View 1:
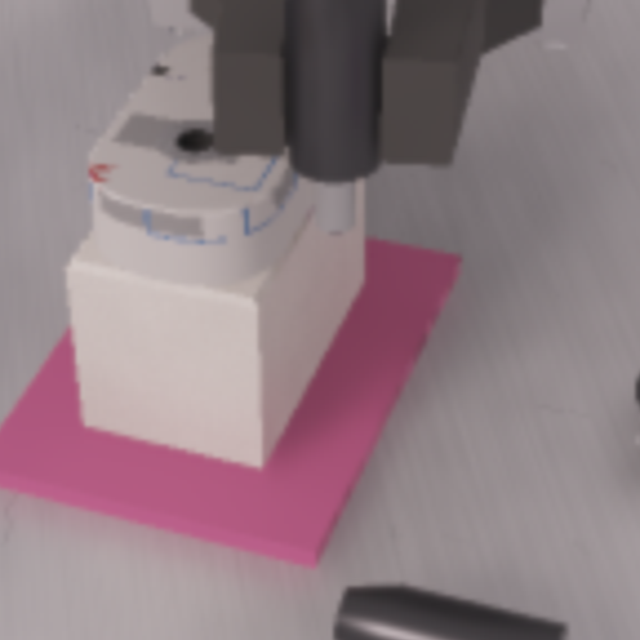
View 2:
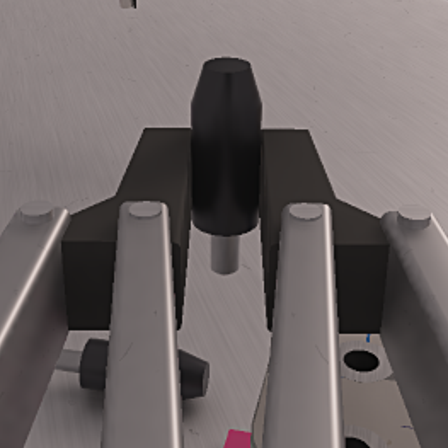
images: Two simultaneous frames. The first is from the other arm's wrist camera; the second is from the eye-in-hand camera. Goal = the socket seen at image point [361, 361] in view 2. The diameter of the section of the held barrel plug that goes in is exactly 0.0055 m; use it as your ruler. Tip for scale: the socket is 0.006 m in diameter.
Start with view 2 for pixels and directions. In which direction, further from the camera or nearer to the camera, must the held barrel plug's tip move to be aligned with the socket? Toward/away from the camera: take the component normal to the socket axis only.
Nearer
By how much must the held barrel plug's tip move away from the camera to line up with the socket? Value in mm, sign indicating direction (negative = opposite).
-21
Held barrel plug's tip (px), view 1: (335, 226)
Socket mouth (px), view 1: (196, 141)
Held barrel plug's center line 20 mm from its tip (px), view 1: (335, 95)
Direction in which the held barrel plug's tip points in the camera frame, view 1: [0.07, 0.73, 0.68]
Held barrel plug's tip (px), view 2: (224, 270)
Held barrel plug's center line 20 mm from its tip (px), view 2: (225, 175)
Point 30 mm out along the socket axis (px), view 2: (375, 199)
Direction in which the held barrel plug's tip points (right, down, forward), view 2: [-0.01, 0.91, 0.41]
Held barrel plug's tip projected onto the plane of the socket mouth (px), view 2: (224, 285)
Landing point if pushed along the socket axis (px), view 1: (335, 247)
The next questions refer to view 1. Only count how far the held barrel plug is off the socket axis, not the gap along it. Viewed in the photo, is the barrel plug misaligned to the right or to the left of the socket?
Right
